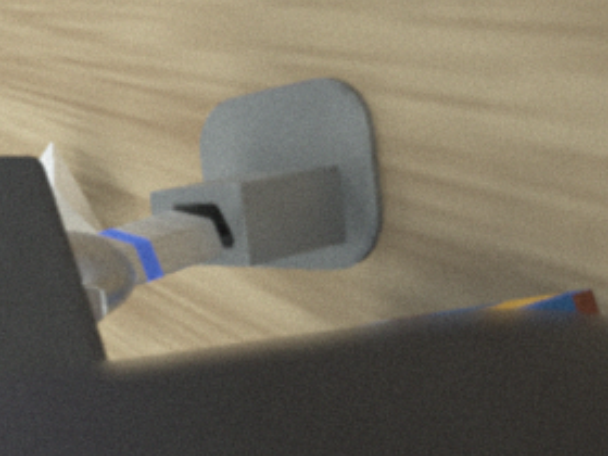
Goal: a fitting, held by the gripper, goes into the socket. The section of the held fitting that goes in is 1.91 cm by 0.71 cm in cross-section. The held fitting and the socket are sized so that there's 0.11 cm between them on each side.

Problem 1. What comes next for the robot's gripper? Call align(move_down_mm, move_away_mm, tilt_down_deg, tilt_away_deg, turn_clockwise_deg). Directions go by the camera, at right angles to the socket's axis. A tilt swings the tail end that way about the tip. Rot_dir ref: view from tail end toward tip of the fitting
align(-0.5, 2.9, -5, -1, -11)
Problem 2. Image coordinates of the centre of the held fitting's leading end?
x=191, y=230
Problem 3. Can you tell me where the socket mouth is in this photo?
x=194, y=227
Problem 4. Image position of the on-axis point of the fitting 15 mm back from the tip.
x=133, y=249
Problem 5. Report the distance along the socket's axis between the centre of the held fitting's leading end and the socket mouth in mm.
3.2 mm
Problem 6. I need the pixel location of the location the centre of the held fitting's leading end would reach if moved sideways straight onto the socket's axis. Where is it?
x=182, y=229
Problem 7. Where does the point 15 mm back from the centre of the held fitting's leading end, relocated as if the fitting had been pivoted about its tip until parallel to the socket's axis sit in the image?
x=132, y=243
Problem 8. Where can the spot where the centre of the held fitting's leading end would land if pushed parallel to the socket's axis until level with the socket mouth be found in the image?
x=204, y=227
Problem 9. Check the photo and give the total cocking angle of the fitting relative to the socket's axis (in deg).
5 deg
